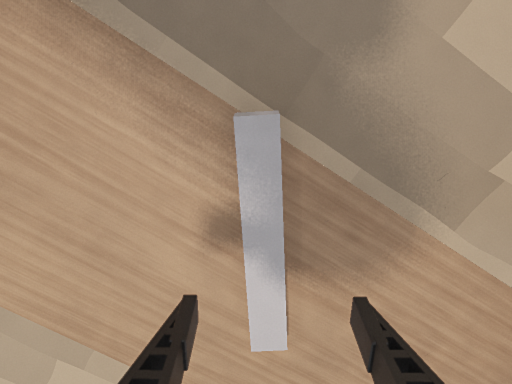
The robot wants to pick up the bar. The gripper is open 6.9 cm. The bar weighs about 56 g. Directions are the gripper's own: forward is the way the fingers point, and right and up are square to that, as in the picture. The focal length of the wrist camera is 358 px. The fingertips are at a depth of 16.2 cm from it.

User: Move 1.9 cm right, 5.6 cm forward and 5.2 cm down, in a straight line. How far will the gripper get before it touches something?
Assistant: All the way

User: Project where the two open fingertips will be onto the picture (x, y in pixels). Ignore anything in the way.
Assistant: (244, 319) and (350, 320)
